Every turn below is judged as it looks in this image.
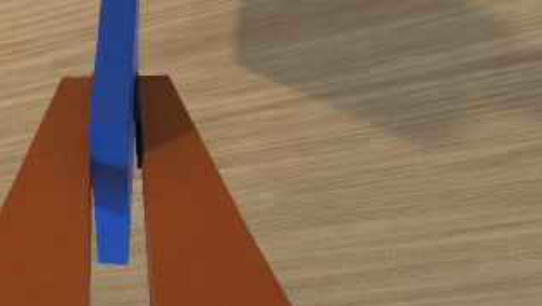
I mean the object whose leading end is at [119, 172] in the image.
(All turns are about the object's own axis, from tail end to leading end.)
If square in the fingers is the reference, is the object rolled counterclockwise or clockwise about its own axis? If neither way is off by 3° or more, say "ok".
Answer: Clockwise
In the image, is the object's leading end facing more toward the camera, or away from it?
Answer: Away
